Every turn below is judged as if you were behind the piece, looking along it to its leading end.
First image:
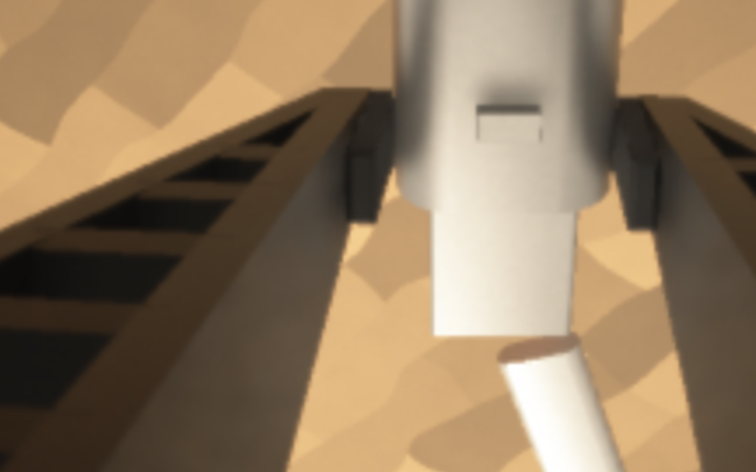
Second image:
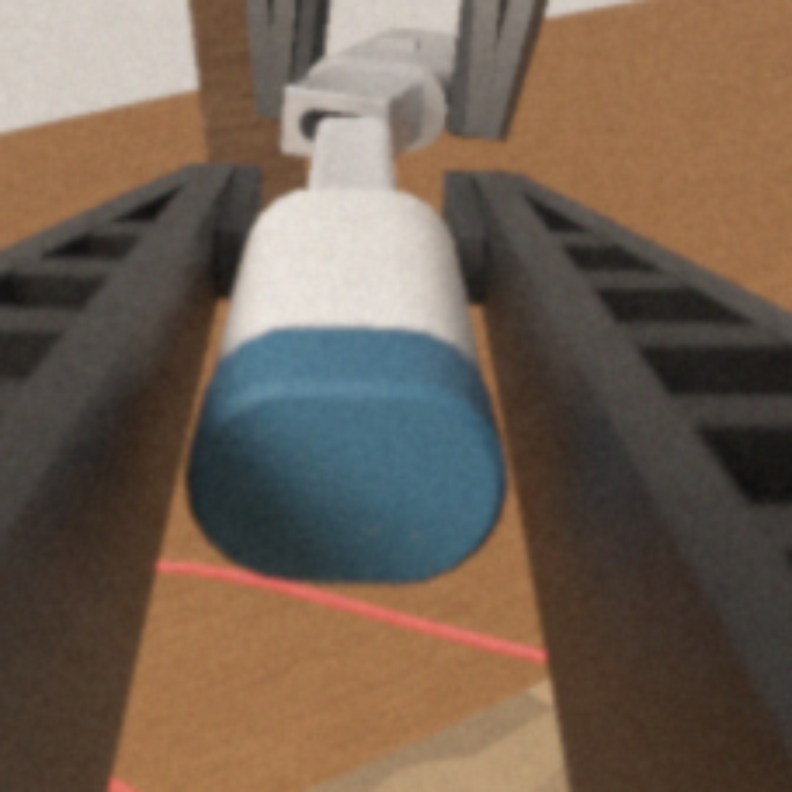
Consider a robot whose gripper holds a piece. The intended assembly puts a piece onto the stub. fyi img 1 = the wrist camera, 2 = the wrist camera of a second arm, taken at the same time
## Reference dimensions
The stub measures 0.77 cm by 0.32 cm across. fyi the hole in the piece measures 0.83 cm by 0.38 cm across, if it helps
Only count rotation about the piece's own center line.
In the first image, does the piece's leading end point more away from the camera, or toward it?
away
